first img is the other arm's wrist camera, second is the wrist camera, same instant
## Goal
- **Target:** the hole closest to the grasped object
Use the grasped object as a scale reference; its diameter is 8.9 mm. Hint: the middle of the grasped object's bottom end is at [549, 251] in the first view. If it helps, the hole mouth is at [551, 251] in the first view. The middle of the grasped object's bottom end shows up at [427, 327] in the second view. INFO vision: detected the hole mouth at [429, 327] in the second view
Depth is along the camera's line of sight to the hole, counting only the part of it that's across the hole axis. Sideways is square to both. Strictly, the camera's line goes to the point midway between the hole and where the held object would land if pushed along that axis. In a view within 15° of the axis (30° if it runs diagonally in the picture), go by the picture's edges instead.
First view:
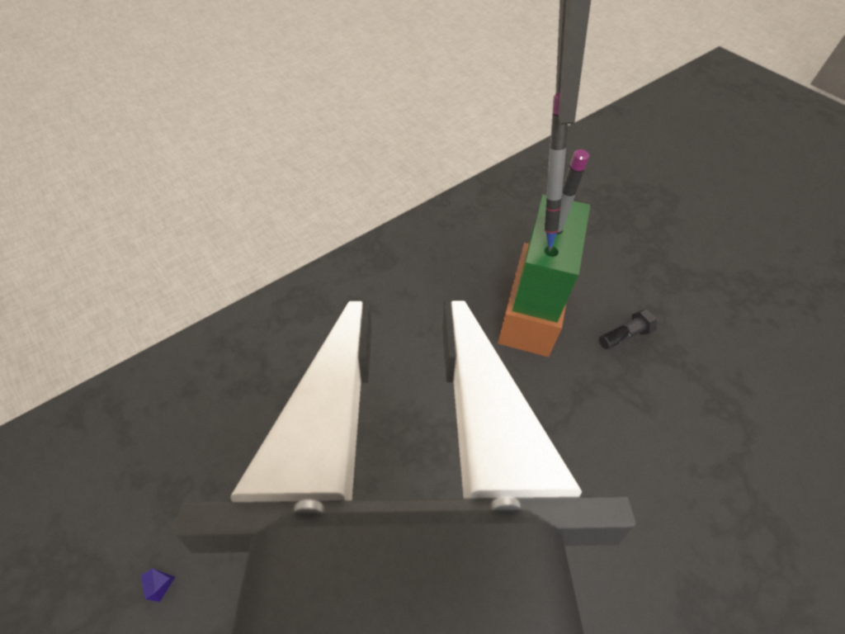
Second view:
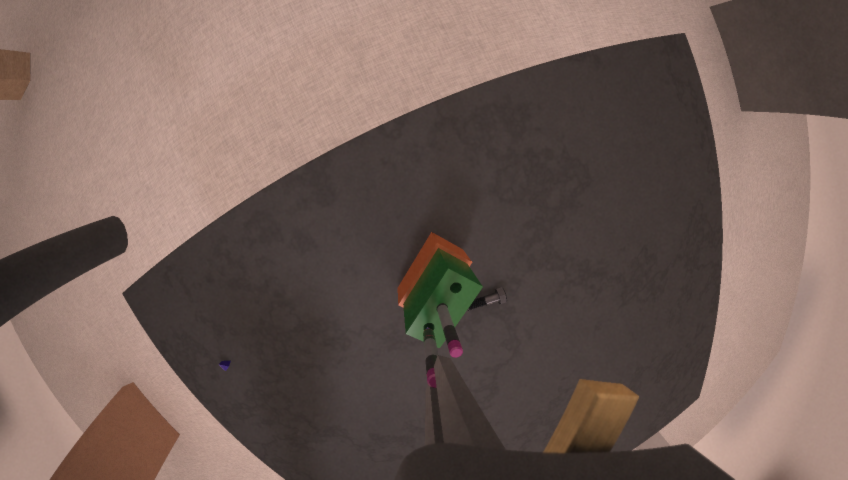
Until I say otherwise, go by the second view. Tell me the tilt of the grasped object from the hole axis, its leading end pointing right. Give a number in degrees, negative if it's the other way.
1.1

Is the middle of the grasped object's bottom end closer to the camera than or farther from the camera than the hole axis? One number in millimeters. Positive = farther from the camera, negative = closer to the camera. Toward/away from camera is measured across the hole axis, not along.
-0.5

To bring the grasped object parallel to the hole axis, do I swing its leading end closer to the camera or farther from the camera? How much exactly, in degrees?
15.2° closer

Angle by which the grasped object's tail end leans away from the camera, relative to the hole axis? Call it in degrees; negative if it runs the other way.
-15.2
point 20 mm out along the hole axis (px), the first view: [558, 230]
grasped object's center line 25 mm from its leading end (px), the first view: [552, 218]
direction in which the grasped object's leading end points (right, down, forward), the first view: [0.11, 0.74, 0.66]
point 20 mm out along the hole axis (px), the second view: [431, 340]
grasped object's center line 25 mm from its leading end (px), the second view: [429, 337]
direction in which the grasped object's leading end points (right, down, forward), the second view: [-0.03, -0.02, 1.00]
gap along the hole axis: 0.3 mm
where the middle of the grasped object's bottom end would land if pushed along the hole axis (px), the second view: [427, 327]
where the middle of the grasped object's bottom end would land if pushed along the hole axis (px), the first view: [549, 251]

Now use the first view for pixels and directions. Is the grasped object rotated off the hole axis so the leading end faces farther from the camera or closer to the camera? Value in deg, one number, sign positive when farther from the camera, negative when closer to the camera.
-9.9
